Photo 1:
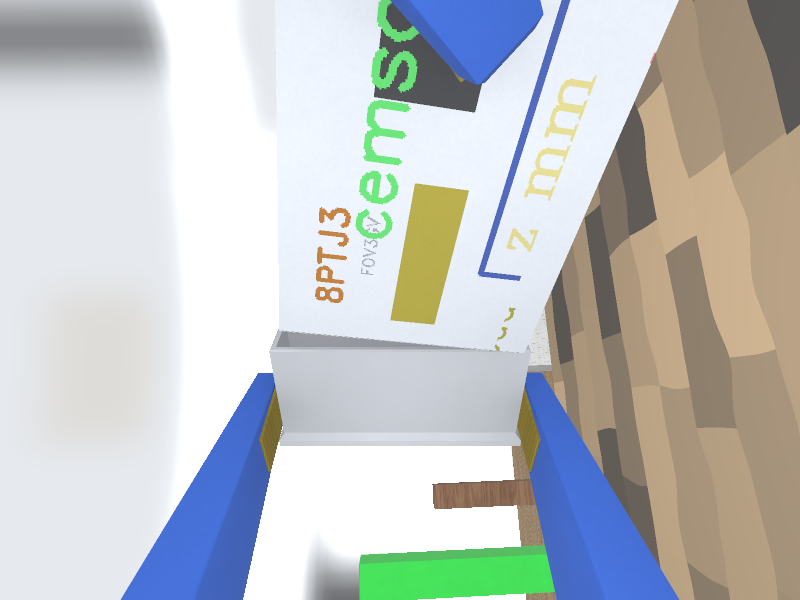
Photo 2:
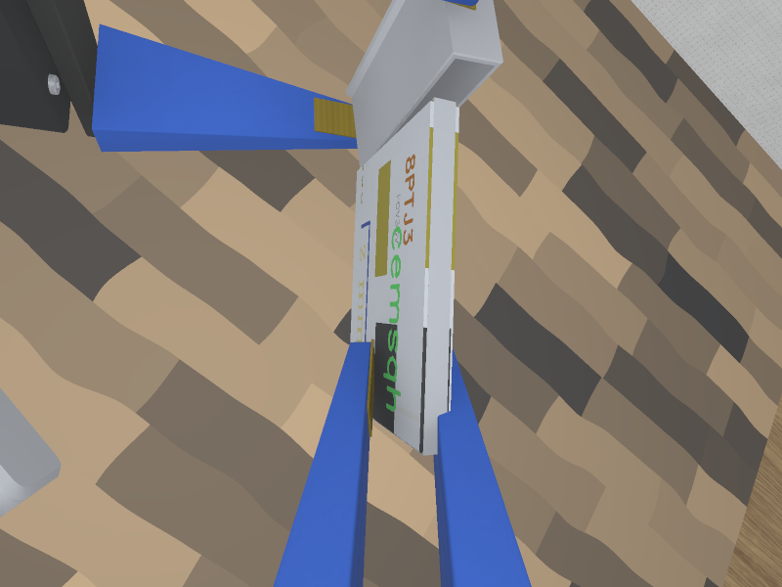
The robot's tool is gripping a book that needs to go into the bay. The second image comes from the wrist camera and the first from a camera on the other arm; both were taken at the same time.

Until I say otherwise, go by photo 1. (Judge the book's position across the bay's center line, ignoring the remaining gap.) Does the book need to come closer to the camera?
No.

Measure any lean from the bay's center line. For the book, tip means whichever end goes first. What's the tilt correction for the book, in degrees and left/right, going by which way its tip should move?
9° right

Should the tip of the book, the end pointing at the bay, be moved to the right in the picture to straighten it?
Yes

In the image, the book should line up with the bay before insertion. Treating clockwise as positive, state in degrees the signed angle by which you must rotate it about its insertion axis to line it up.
+2°

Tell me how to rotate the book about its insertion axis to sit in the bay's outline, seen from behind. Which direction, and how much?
Clockwise, 2 degrees

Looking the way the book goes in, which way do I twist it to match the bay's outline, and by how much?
Clockwise, 2°

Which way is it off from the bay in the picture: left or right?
Right

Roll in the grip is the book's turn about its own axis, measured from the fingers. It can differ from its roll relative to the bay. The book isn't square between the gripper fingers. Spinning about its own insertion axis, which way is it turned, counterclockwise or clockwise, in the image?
clockwise

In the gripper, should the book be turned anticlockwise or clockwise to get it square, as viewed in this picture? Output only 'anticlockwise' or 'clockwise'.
anticlockwise

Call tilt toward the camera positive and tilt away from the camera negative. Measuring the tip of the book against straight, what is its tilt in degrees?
-6°
